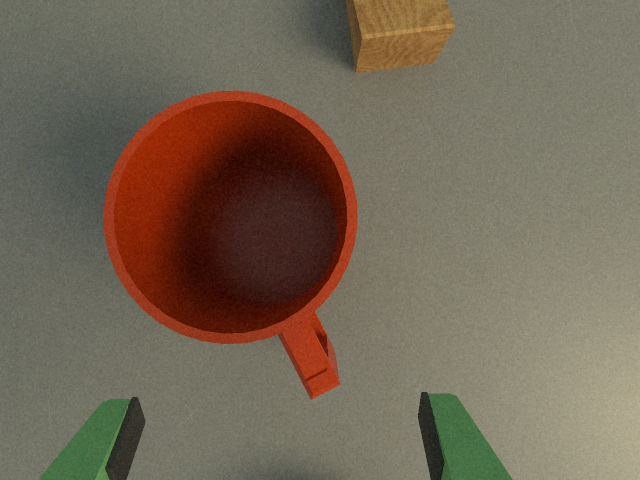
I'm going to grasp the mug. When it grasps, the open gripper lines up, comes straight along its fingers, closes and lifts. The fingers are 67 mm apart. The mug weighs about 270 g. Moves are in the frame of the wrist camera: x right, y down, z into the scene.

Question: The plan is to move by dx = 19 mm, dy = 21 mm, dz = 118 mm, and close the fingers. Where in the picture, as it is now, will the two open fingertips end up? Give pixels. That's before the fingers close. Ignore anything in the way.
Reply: [270, 369] and [410, 367]

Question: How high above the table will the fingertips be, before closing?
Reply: 31 mm

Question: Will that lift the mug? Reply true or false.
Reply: false

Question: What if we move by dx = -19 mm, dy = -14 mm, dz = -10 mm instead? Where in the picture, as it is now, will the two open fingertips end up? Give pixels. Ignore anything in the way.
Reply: [42, 361] and [344, 355]

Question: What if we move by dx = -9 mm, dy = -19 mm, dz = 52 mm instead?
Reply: [170, 303] and [364, 300]

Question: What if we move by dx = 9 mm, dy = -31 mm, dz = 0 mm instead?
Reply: [178, 279] and [455, 274]

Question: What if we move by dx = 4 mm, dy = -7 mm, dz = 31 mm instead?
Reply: [191, 352] and [411, 348]

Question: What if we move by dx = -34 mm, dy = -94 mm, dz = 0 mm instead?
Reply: [0, 20] and [277, 16]

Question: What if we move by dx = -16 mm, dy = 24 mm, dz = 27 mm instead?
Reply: [120, 457] and [345, 453]

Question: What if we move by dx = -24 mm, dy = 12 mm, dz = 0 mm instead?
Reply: [43, 458] and [320, 453]
